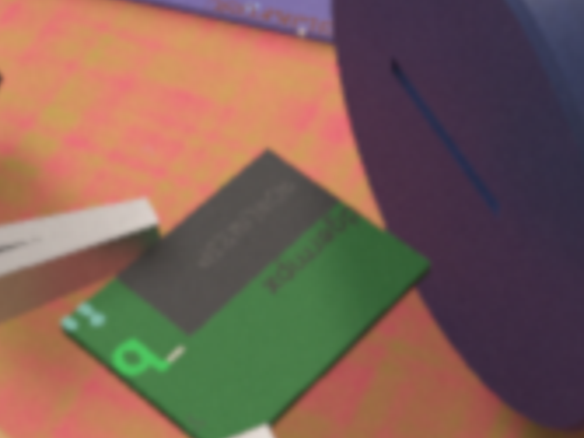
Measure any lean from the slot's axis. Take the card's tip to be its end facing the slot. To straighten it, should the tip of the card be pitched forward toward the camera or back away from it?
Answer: The tip should be pitched forward toward the camera.
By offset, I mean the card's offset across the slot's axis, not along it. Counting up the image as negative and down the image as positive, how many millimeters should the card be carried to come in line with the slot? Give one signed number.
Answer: -3.9 mm
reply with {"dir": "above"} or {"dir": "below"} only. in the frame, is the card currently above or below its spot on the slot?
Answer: {"dir": "below"}
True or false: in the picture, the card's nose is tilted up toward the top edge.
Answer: True
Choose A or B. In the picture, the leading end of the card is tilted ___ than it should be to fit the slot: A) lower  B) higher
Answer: B
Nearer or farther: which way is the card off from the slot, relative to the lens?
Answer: Farther
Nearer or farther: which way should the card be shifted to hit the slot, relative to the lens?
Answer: Nearer
